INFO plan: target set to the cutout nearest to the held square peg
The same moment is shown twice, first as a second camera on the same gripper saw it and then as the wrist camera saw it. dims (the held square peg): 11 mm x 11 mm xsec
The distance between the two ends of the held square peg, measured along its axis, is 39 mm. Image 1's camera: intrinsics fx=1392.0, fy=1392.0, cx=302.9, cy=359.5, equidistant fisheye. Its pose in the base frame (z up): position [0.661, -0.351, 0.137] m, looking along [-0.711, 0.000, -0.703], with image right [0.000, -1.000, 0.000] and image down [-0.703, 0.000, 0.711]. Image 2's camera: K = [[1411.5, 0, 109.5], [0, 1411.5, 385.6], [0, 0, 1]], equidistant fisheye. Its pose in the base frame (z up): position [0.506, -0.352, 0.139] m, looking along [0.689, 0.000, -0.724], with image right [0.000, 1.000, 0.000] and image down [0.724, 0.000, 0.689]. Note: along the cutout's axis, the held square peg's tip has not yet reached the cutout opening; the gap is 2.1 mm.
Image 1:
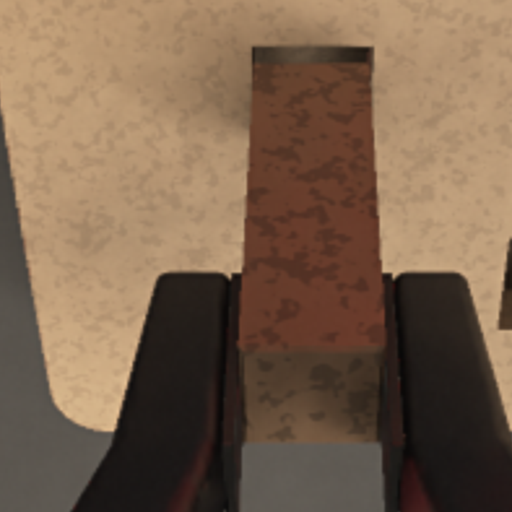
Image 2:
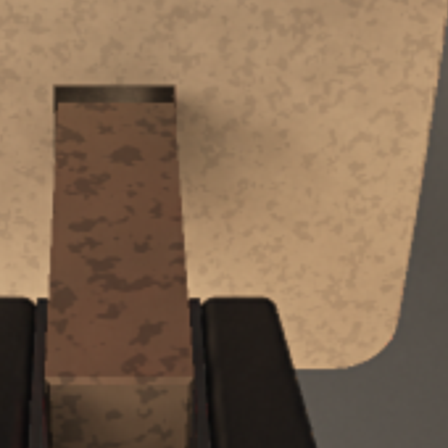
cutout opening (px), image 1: (311, 96)
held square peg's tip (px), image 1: (311, 108)
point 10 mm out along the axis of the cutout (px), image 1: (312, 157)
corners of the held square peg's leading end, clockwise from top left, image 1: (253, 61), (369, 61), (366, 153), (256, 153)
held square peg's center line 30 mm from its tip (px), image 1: (311, 321)
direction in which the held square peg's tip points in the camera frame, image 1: [0.00, -0.71, 0.70]
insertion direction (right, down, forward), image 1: [0.00, -0.71, 0.70]
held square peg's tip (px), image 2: (115, 148)
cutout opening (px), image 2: (115, 136)
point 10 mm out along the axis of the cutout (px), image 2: (115, 195)
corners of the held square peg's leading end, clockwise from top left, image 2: (57, 100), (173, 100), (170, 193), (60, 193)
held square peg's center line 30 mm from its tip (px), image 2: (118, 356)
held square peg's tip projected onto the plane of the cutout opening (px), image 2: (115, 136)
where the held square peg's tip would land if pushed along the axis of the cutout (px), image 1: (311, 96)
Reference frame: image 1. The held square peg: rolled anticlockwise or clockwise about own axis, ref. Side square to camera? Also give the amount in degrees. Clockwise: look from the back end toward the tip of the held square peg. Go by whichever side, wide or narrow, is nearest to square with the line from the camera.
0°
